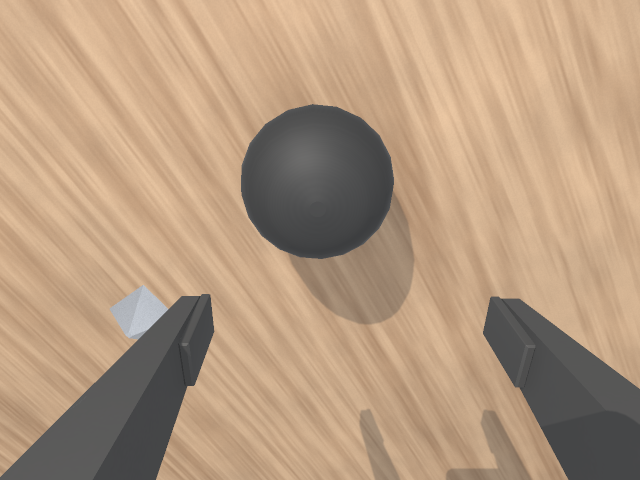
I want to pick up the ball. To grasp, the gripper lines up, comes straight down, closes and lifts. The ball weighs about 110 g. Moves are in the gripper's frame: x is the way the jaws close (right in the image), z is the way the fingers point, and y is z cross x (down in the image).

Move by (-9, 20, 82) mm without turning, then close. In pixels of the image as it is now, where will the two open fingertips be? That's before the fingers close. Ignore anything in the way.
(237, 249) and (395, 250)

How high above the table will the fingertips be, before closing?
44 mm

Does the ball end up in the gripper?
No.
